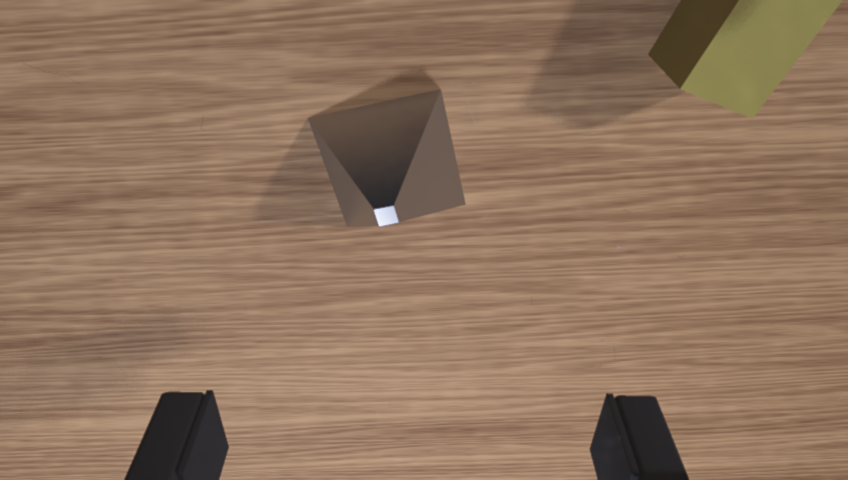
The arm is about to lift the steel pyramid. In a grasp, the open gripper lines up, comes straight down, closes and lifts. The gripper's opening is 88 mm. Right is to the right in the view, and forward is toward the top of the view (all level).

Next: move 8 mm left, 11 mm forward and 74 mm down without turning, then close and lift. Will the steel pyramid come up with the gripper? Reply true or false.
false

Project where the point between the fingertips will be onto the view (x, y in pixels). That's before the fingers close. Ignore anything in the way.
(388, 210)

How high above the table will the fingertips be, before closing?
34 mm
